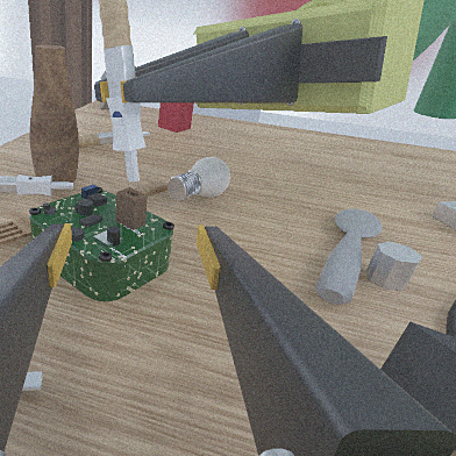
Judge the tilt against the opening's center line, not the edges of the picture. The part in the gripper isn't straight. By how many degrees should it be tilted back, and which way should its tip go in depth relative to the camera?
10°, tip away from the camera
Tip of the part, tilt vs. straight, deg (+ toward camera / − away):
10°
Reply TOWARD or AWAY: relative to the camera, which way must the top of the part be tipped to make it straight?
TOWARD
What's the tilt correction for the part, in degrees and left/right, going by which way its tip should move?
10° left
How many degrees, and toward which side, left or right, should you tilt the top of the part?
10 degrees, right
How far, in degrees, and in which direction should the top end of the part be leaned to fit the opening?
10° to the right
